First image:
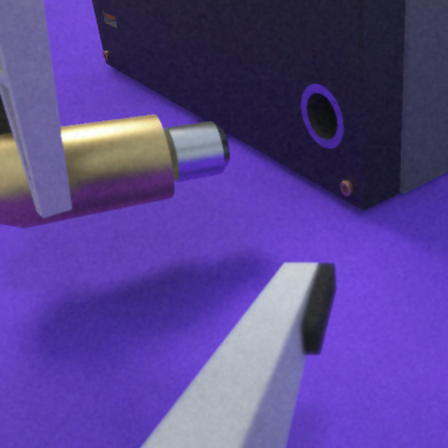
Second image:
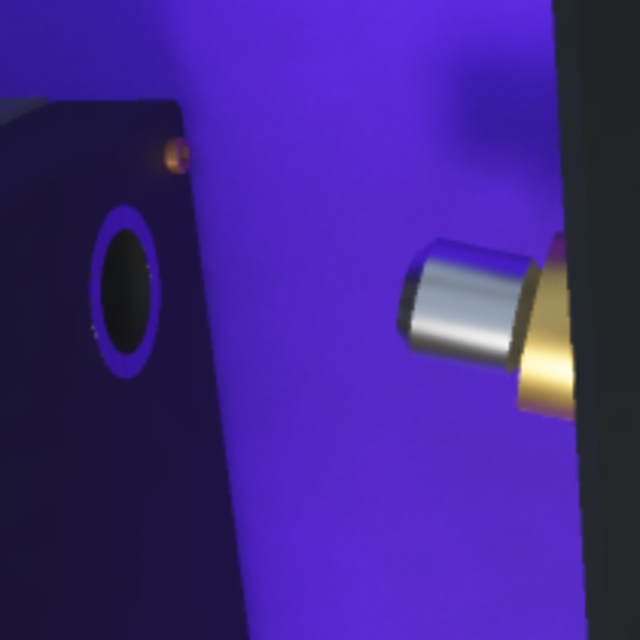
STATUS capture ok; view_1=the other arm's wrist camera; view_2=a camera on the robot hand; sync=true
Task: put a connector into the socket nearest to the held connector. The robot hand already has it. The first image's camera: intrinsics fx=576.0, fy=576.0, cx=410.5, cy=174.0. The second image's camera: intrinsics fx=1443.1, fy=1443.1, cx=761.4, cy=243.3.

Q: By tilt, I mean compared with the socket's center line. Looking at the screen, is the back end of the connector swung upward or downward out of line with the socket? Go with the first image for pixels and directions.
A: upward
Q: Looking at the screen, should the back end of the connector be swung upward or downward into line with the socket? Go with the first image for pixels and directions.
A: downward
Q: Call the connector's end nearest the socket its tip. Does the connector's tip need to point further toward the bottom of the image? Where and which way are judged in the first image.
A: No
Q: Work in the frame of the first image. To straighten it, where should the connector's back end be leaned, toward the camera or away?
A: It should be leaned toward the camera.
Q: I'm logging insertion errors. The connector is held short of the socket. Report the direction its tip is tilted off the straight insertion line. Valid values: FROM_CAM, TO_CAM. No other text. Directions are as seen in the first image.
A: TO_CAM
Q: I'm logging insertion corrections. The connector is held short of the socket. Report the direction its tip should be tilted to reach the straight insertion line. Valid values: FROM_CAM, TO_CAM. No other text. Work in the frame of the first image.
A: FROM_CAM
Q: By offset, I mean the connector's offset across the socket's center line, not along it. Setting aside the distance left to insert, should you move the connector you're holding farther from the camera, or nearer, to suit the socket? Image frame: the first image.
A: Nearer
